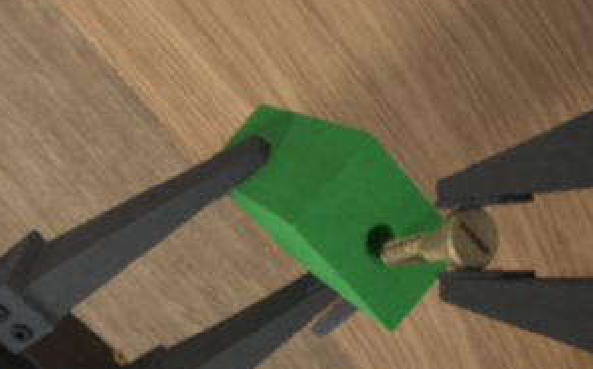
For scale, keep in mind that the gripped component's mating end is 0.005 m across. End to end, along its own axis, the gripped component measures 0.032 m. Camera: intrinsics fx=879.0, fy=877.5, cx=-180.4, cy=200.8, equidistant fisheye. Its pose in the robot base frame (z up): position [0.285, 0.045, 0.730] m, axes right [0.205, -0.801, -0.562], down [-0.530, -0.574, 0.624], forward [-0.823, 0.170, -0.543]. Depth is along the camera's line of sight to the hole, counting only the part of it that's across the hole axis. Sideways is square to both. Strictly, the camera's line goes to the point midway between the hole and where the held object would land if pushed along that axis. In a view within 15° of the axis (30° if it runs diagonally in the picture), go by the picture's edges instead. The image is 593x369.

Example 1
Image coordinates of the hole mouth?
(383, 242)
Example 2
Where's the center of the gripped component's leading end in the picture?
(393, 253)
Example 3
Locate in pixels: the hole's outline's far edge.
(396, 249)
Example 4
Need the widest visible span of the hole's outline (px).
36
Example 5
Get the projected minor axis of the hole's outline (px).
29
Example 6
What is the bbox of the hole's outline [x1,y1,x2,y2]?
[368, 225, 398, 260]
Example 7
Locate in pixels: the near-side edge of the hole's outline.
(370, 235)
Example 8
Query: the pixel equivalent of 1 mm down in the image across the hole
5.5
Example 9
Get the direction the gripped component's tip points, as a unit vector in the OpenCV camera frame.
[0.24, 0.13, 0.96]
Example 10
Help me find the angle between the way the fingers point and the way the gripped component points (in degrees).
14
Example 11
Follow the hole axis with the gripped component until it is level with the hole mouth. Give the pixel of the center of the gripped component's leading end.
(389, 251)
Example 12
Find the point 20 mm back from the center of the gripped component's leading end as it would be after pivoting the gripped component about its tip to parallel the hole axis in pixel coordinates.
(446, 284)
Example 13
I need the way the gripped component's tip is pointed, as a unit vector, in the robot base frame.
[-0.81, -0.10, -0.58]
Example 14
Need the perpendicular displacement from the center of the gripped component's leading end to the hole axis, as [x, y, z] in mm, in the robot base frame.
[0.6, 2.2, -0.1]
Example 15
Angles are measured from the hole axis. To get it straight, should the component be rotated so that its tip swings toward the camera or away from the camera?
Toward the camera
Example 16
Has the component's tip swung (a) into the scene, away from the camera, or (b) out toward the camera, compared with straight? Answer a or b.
a
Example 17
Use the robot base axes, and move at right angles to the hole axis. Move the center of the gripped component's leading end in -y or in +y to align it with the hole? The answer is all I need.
+y
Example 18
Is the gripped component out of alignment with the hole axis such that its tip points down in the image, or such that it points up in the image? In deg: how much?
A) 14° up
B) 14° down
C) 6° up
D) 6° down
B
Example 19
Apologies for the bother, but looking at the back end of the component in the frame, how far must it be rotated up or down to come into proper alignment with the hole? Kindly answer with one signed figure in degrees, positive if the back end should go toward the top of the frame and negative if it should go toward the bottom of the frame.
-14°
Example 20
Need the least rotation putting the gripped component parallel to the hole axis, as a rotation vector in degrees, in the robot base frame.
[9, -12, -11]
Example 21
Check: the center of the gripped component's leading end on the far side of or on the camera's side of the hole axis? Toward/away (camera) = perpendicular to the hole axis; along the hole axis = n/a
Far side
